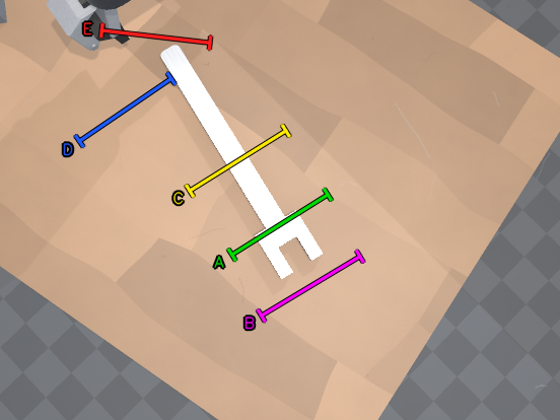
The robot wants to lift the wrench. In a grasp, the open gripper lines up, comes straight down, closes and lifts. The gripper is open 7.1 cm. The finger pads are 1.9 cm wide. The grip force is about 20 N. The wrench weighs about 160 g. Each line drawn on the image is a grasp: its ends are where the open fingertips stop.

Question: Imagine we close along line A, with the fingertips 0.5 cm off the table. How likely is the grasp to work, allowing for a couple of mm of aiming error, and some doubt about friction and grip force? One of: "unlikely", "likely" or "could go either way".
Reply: likely
